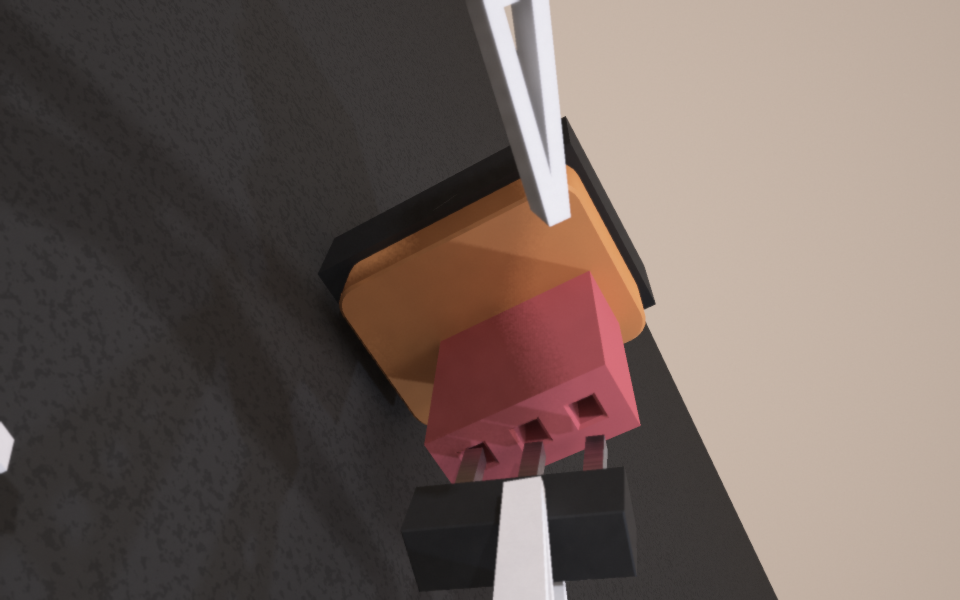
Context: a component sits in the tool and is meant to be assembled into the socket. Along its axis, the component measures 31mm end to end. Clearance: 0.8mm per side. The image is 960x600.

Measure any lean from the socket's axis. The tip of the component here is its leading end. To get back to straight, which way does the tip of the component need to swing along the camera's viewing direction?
Toward the camera

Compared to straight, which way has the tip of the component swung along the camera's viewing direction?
Away from the camera

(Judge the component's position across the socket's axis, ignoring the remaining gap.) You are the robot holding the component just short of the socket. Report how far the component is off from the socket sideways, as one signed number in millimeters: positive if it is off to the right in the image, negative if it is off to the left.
+0.7 mm

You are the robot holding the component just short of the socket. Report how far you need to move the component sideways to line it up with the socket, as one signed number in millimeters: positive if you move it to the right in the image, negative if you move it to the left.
-0.7 mm

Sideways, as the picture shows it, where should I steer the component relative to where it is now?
Further left

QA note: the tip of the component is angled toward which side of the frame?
Right

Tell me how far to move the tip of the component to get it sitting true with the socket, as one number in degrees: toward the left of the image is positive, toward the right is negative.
6.4°

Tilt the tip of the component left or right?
Left

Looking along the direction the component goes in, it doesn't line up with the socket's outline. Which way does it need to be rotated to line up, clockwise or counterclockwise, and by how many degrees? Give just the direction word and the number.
counterclockwise 16.4

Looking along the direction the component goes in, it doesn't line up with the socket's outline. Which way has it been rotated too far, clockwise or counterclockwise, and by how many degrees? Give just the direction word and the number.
clockwise 16.4

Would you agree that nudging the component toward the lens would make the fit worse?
No

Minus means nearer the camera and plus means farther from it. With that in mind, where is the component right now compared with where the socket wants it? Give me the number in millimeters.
+1.5 mm

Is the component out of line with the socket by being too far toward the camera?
No
